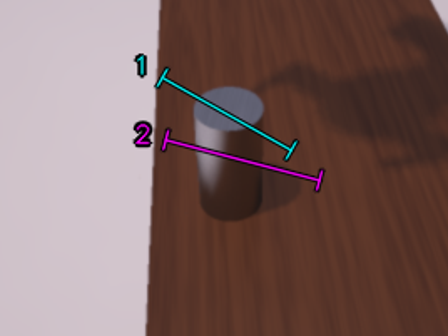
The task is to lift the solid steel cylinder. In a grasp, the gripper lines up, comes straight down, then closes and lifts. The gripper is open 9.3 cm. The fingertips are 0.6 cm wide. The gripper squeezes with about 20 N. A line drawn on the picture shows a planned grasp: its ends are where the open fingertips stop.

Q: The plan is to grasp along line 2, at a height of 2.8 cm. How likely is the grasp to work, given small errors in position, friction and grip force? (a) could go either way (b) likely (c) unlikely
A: b
